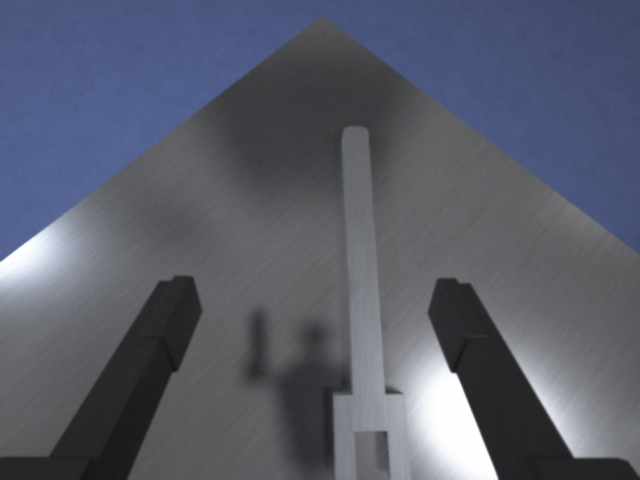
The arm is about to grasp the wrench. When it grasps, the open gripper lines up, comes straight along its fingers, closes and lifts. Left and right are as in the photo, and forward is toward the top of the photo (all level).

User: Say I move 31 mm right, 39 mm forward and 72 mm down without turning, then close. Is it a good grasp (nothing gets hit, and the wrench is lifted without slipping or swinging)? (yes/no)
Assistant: yes

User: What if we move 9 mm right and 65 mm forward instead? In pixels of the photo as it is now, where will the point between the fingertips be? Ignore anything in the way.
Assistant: (335, 153)

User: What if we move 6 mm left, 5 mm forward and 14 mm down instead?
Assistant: (303, 286)

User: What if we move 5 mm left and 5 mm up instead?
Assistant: (303, 293)

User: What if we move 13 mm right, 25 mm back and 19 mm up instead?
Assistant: (354, 365)
